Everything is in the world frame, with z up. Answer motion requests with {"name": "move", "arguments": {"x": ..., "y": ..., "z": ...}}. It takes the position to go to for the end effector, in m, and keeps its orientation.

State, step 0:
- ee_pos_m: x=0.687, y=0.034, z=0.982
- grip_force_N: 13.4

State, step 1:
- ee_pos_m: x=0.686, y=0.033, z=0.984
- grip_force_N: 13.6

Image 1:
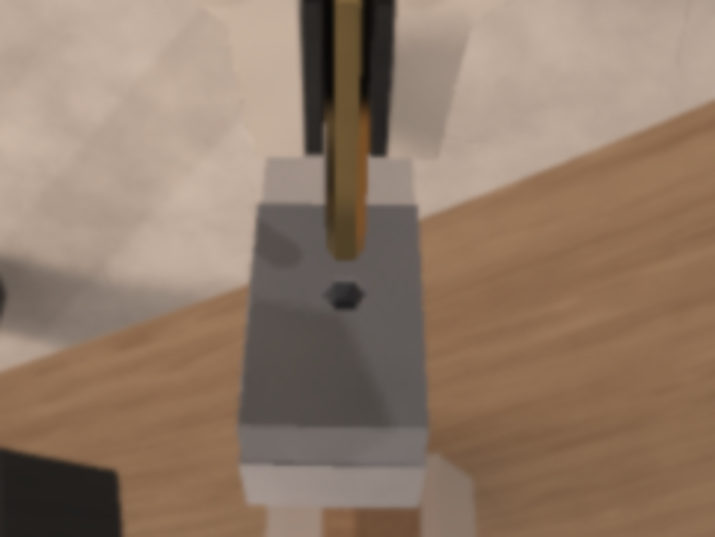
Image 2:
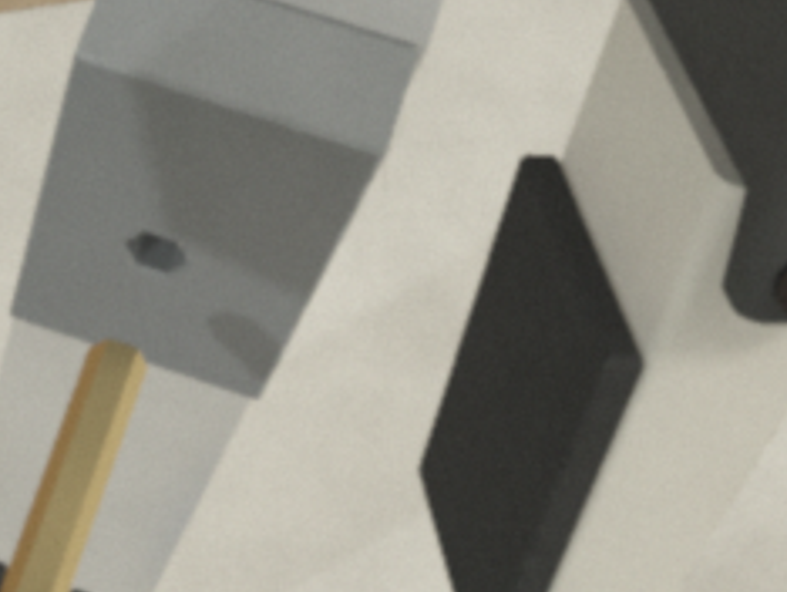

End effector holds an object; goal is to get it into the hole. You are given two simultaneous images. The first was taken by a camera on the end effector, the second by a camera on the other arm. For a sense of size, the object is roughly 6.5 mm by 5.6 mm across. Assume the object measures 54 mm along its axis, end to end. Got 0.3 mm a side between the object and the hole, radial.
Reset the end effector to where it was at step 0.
{"name": "move", "arguments": {"x": 0.687, "y": 0.034, "z": 0.982}}
